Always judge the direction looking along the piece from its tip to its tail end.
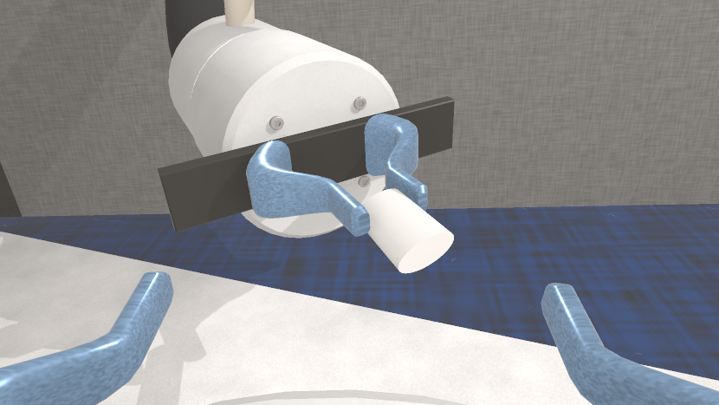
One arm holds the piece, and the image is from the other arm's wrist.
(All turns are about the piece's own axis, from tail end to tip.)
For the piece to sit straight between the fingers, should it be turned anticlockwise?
No

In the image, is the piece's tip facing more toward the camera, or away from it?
Toward
